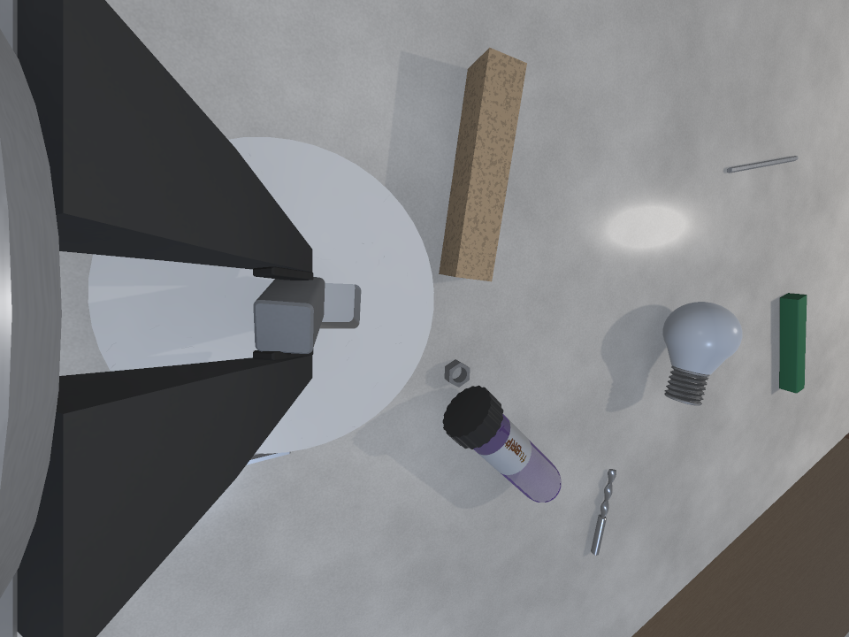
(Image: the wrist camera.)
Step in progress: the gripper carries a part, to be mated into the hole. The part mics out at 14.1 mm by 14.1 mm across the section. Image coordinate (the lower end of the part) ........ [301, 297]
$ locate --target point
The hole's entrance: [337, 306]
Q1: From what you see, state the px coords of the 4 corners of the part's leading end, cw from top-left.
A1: [279, 275], [323, 279], [321, 317], [279, 314]
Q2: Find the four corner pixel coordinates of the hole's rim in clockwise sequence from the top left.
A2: [314, 282], [361, 284], [359, 328], [313, 328]
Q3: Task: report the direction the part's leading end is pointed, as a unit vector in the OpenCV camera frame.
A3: [-0.13, -0.38, 0.92]
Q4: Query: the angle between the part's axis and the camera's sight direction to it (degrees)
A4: 22°
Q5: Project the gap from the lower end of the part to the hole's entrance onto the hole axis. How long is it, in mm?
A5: Unclear from nearly end-on: about 0 to 13 mm. A side view would settle it.
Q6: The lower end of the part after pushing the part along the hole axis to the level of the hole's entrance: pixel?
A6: [300, 295]
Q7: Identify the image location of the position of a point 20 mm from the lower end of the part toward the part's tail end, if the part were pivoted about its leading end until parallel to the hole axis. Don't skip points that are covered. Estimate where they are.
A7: [304, 307]
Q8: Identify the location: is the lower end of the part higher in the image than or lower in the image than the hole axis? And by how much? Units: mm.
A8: Higher, 4 mm
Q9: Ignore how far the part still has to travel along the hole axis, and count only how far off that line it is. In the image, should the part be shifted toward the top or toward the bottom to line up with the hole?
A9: Toward the bottom
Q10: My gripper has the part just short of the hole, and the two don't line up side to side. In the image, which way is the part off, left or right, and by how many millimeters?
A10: Left, 11 mm
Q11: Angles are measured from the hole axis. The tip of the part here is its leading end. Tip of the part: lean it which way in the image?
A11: Left
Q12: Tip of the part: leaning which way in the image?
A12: Right
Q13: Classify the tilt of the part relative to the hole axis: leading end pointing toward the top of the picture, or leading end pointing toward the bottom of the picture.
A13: Up
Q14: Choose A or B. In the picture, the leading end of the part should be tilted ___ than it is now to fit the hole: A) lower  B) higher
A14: A
